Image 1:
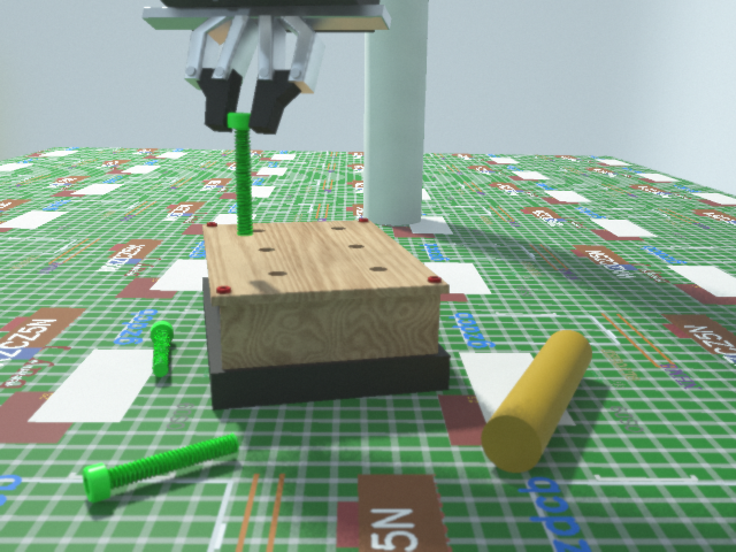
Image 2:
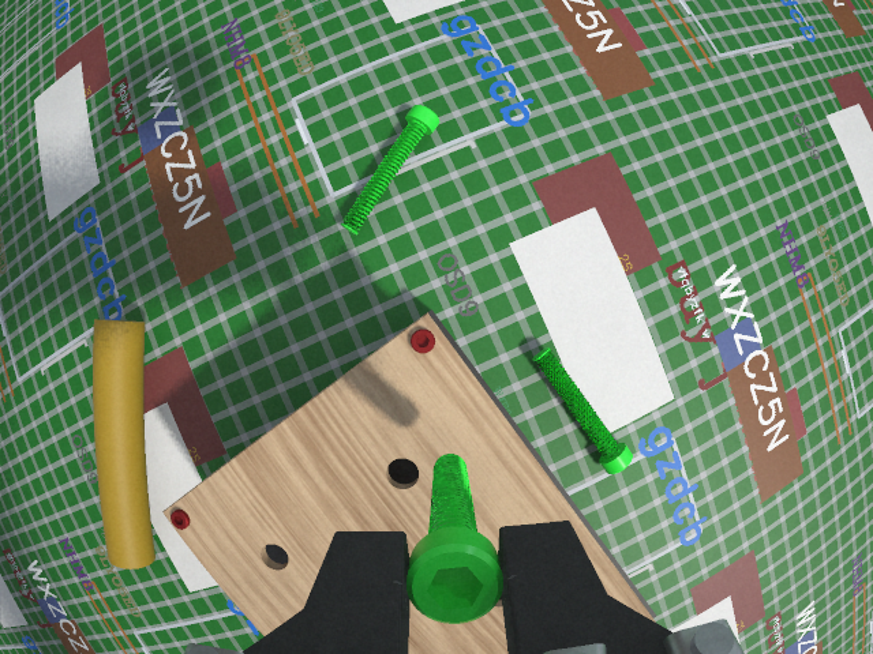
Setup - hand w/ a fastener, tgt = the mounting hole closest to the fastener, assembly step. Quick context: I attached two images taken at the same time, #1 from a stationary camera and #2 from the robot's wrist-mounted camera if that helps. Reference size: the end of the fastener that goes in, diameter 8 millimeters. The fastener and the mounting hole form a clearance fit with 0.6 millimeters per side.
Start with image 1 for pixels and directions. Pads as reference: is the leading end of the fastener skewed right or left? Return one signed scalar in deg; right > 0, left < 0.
0

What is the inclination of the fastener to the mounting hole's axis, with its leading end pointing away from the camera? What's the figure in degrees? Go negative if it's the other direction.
0

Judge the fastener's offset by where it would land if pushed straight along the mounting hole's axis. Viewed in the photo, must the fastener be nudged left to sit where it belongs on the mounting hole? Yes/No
No

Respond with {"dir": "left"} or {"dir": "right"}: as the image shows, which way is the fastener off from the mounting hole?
{"dir": "left"}
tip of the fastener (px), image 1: x=245, y=234
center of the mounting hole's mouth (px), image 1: x=277, y=273
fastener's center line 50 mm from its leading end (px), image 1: x=242, y=125
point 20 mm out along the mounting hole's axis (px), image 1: x=277, y=232
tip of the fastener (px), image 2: x=450, y=468
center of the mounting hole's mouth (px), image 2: x=402, y=473
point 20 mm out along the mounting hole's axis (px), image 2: x=395, y=498
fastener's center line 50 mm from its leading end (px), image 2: x=454, y=568
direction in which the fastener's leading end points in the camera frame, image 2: [0.02, 0.01, 1.00]
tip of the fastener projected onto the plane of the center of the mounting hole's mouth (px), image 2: x=449, y=449
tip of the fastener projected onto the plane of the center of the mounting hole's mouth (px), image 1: x=246, y=274

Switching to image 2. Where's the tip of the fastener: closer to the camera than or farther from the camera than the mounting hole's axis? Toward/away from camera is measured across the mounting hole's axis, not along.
closer

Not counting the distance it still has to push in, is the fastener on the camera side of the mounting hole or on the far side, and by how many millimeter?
On the camera side, 9.0 mm.

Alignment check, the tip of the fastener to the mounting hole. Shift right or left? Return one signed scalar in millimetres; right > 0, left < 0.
-11.8

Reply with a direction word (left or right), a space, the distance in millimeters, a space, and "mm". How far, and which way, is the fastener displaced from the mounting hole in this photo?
right 11.8 mm
